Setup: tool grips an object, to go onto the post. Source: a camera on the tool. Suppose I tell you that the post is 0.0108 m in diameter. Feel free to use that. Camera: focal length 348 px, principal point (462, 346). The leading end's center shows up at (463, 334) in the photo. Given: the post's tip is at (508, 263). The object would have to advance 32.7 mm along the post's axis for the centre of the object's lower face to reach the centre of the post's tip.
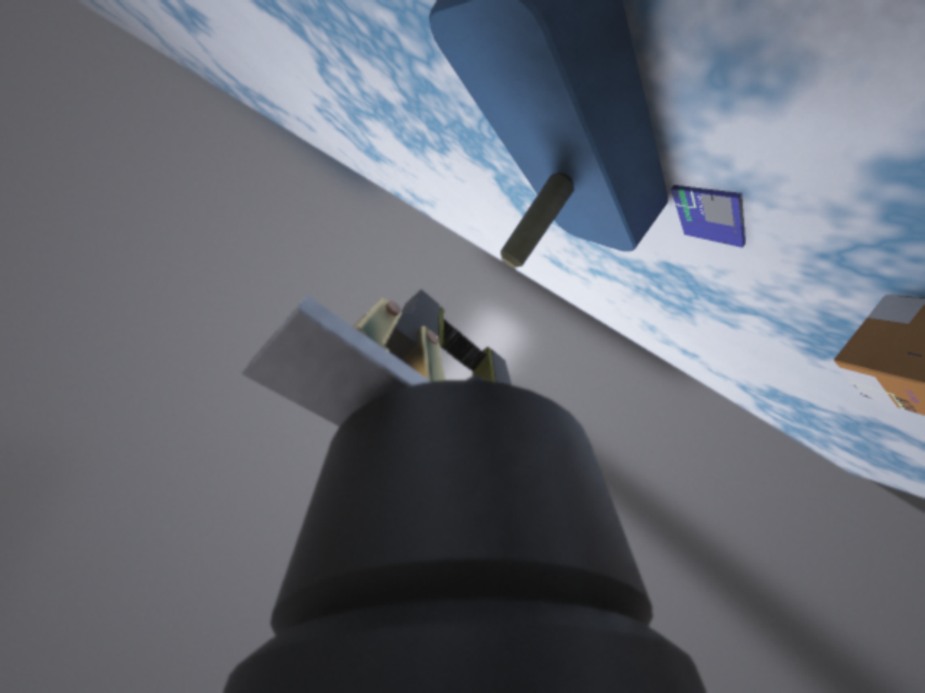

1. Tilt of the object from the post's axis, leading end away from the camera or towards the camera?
away
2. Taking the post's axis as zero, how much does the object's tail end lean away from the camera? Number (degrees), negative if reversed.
-3
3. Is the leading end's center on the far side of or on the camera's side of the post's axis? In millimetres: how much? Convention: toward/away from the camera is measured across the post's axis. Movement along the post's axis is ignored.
Can't tell exactly from this view: probably between 7 mm to the camera's side and 7 mm to the far side. I'd look again from closer, or from another side.
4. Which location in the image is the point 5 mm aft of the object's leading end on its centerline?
(454, 344)
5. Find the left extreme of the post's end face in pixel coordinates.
(501, 258)
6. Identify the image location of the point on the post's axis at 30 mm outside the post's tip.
(464, 327)
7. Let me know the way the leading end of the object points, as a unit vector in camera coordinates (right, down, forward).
[0.64, -0.76, -0.04]
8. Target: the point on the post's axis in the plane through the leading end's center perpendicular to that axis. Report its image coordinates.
(461, 333)
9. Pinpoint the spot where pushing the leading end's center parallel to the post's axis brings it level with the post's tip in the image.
(510, 264)
